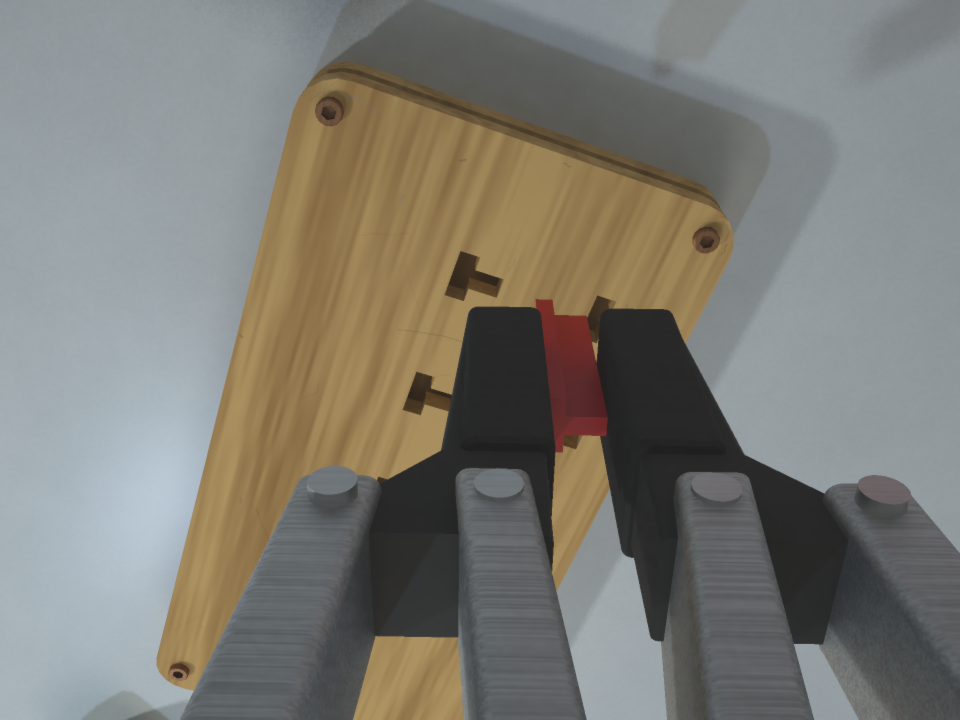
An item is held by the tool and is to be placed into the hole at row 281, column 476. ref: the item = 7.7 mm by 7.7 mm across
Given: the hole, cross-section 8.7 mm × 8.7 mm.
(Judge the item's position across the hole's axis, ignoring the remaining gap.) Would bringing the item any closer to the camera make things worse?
Yes
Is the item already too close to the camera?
Yes
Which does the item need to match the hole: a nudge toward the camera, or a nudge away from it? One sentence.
It needs a nudge away from the camera.
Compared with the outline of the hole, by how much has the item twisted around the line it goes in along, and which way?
Anticlockwise, 18.5°.
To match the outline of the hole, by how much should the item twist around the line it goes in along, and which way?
Clockwise, 18.5°.
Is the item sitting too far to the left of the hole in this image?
No
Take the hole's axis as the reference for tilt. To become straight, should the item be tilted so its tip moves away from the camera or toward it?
It should be tilted so its tip moves toward the camera.
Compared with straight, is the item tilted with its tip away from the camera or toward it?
It's tilted with its tip away from the camera.
